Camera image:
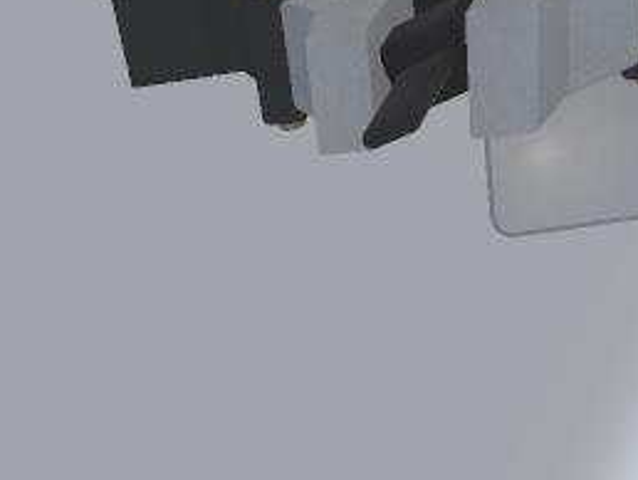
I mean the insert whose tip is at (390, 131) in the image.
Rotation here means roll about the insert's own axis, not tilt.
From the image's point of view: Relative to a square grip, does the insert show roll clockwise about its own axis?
No
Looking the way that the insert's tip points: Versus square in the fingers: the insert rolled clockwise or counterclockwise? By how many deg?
Clockwise, 18°
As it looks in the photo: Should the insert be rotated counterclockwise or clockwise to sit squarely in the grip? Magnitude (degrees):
Clockwise, 18°
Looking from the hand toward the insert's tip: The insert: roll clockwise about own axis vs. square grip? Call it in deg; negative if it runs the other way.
18
